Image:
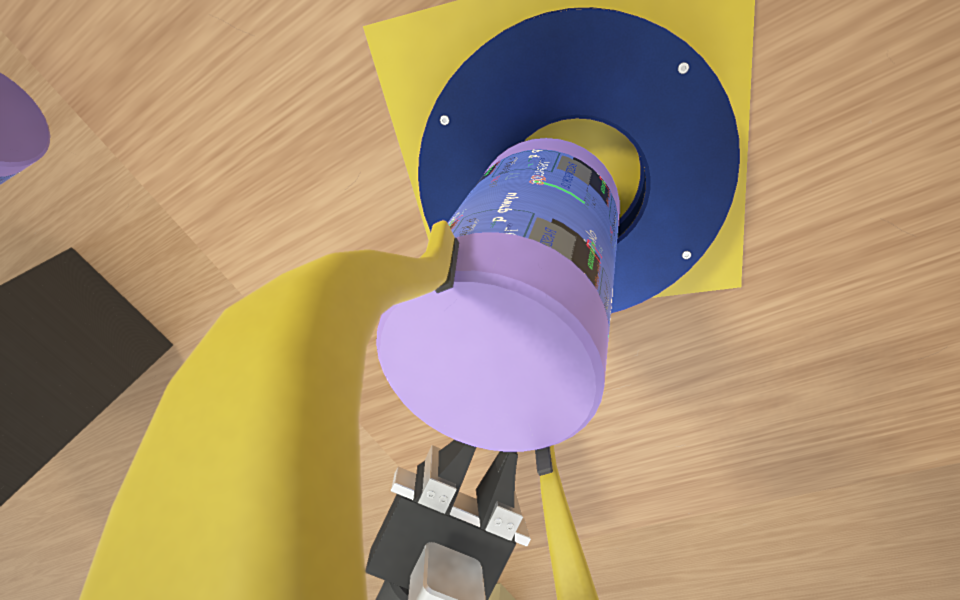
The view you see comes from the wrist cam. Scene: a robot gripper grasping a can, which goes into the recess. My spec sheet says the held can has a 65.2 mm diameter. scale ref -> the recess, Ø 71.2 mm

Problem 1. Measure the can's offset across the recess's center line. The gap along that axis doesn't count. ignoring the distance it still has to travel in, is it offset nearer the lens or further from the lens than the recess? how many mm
nearer the lens, 2 mm

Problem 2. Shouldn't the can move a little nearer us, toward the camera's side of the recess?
No

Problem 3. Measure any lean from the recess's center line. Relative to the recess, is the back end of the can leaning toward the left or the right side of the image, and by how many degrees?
Toward the left side, 8 degrees

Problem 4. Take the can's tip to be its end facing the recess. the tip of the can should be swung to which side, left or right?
left

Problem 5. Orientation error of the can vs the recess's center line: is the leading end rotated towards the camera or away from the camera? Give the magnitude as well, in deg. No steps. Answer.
1 degree towards

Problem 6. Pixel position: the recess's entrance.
(573, 192)

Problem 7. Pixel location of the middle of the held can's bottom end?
(546, 207)

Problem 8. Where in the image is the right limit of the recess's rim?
(646, 188)

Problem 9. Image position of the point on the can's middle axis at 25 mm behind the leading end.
(537, 231)

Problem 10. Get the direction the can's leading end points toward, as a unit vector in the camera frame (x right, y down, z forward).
[0.26, -0.55, 0.79]

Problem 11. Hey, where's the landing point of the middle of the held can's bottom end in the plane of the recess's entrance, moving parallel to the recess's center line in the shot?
(547, 189)

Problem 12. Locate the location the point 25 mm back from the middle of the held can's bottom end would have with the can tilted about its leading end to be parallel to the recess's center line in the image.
(545, 230)

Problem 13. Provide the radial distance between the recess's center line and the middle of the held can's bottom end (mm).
13
